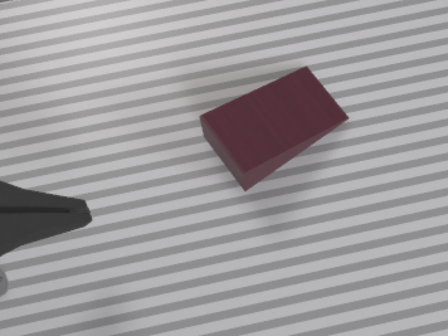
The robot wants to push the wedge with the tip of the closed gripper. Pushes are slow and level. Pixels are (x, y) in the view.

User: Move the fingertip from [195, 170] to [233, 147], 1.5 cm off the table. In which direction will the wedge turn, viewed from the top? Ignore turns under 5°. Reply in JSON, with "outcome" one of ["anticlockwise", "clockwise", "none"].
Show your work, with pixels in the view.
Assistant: In the view, it goes mostly right.
The center of mass is at [261, 131].
The push's line passes through the center of mass.
Pushing right, through the center of mass, slides it with almost no turn.
Answer: {"outcome": "none"}
